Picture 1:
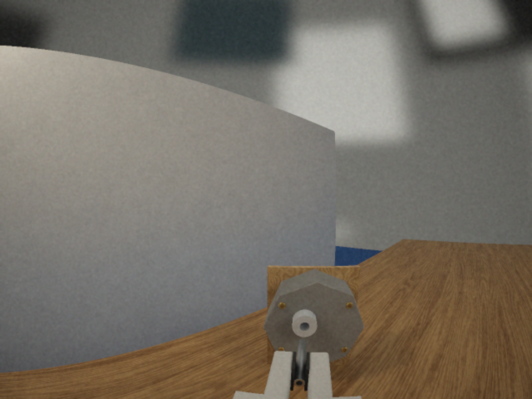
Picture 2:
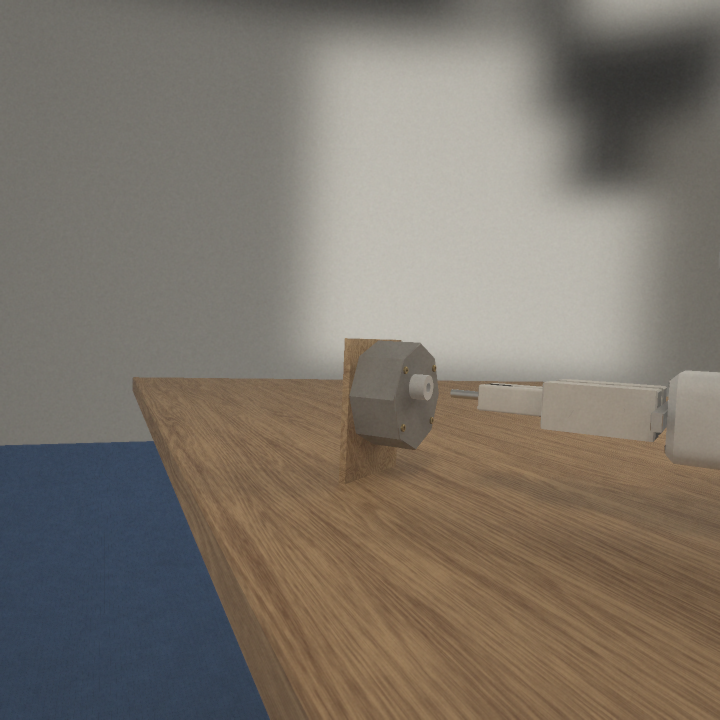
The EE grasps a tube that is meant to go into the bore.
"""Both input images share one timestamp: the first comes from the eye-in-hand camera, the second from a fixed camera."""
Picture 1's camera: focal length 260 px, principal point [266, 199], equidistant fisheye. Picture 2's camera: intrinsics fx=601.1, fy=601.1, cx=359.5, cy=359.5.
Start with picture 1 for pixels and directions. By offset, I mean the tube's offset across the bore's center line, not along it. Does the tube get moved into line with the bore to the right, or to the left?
right
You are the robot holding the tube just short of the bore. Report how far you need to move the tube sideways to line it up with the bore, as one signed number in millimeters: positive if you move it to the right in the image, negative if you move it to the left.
+2 mm
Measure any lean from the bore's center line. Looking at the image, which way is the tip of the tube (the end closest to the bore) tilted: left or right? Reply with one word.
right
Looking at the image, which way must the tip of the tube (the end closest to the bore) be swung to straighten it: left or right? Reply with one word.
left
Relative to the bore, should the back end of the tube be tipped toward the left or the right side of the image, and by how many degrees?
Toward the right side, 2.1 degrees
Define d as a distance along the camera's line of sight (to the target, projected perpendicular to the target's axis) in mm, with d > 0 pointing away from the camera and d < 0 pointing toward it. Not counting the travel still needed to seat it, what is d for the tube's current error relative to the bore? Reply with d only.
2
